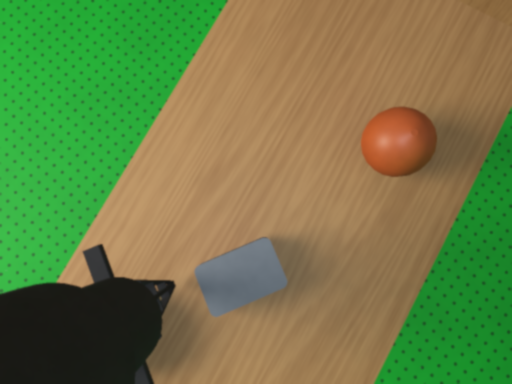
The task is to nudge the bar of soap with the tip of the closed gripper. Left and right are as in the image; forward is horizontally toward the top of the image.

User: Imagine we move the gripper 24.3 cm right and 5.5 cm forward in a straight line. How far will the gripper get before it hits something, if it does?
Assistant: About 2.5 cm
